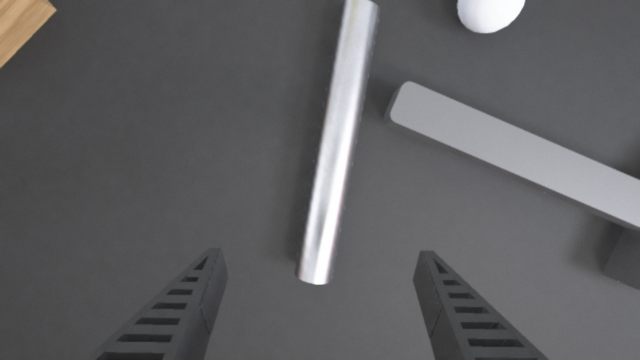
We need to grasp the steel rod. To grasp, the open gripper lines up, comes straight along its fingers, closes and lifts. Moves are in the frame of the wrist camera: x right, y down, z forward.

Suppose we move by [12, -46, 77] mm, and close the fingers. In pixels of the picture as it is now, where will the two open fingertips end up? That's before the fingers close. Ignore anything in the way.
[280, 159] and [399, 161]

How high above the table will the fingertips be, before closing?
27 mm

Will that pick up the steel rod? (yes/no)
no

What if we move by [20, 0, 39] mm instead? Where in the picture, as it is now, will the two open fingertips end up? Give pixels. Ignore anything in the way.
[286, 243] and [432, 245]

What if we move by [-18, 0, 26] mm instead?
[203, 248] and [361, 250]
